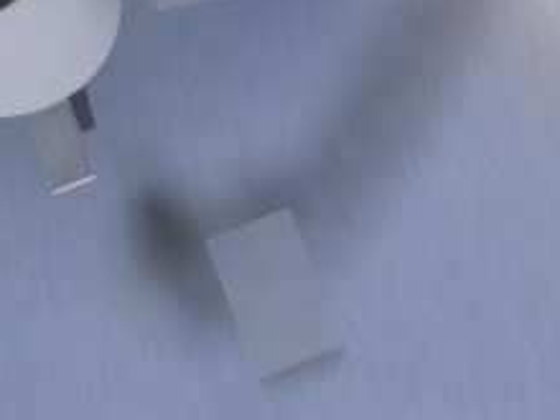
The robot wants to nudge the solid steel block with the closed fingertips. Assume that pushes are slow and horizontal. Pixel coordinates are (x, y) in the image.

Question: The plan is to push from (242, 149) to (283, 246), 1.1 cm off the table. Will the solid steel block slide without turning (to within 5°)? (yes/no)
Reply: no
